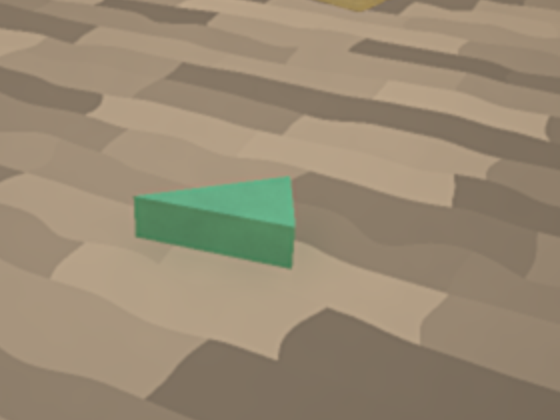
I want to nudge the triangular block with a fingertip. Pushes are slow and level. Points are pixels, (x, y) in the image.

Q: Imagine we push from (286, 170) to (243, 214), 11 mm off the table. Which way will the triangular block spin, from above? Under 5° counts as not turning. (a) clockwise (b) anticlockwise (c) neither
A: a
